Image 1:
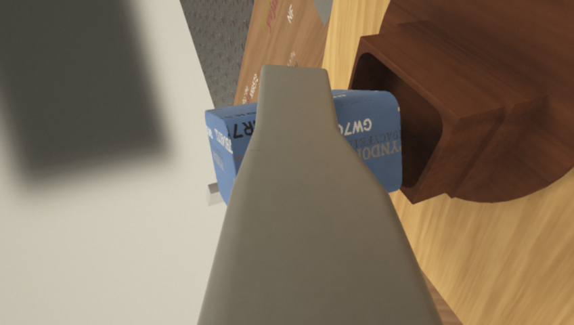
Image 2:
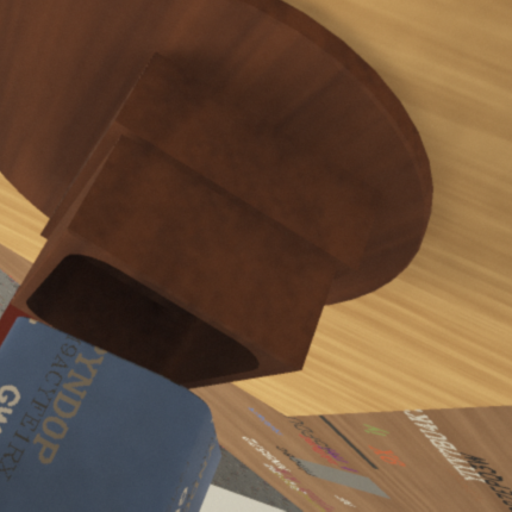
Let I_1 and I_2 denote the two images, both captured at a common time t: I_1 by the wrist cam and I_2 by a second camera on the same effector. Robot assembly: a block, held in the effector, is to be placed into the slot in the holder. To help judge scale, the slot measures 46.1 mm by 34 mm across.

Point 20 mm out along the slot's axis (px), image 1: [337, 130]
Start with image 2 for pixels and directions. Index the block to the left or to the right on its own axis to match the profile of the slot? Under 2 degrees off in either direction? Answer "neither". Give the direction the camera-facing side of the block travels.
Right
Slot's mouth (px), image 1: [385, 119]
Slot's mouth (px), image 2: [124, 331]
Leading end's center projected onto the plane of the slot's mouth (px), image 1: [381, 130]
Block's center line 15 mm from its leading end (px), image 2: [86, 475]
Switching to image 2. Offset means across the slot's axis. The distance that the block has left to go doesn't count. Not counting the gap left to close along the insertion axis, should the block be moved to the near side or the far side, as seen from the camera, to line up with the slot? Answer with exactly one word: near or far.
near
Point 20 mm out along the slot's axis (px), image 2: [73, 435]
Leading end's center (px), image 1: [361, 135]
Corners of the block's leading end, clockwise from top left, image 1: [328, 88], [399, 91], [403, 196], [335, 164]
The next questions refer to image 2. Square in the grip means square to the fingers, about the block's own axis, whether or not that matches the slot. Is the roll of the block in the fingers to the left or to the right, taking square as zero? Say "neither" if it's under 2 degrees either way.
Left
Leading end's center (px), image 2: [126, 392]
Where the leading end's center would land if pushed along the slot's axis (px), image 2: [148, 345]
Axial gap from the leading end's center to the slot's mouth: 0.0093 m
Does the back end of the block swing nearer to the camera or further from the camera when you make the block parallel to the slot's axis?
Nearer
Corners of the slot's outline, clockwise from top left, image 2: [76, 243], [278, 366], [156, 388], [20, 307]
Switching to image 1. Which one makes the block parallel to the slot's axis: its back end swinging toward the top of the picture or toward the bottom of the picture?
Down
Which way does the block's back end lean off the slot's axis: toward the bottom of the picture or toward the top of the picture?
Up
